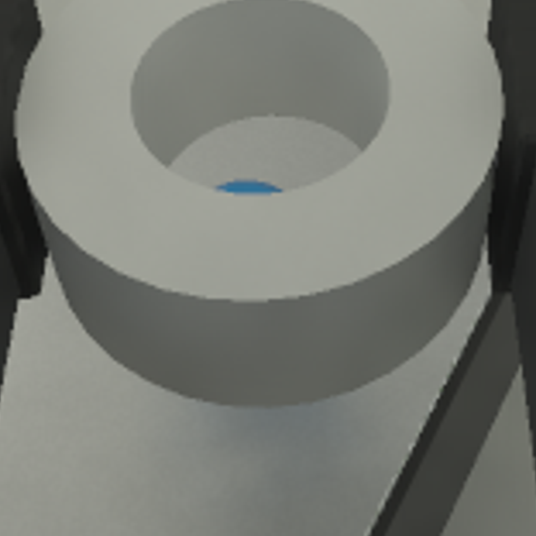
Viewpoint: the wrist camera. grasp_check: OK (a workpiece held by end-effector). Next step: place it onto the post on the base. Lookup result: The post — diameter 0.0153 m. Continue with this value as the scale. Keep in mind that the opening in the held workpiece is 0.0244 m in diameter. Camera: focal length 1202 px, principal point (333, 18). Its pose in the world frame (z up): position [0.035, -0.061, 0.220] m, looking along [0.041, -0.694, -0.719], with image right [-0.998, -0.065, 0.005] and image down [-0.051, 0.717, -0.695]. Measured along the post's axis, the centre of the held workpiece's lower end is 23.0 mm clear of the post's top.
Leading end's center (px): (269, 205)
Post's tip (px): (243, 219)
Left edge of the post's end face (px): (198, 223)
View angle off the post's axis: 35 degrees
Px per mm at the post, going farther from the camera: 6.6
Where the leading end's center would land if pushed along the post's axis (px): (276, 318)
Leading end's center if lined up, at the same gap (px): (233, 103)
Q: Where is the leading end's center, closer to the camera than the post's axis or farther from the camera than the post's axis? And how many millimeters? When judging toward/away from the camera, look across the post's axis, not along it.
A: 14.4 mm closer
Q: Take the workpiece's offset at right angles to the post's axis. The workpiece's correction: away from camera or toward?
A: Away from the camera.
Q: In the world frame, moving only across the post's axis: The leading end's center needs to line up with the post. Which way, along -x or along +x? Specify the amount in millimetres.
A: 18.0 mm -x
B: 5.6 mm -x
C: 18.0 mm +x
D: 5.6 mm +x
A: D
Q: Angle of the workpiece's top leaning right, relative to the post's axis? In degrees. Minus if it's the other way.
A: -1
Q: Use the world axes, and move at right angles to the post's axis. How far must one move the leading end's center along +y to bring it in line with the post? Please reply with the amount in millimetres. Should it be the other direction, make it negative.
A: -13.7
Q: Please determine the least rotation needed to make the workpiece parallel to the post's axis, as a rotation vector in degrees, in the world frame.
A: [0, -1, 0]
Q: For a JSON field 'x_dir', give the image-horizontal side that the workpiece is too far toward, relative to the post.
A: right
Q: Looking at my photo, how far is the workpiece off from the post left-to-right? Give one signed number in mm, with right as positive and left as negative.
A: +3.2 mm
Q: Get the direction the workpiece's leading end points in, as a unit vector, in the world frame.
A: [-0.01, 0.00, -1.00]
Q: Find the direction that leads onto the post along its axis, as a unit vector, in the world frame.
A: [0.00, 0.00, -1.00]
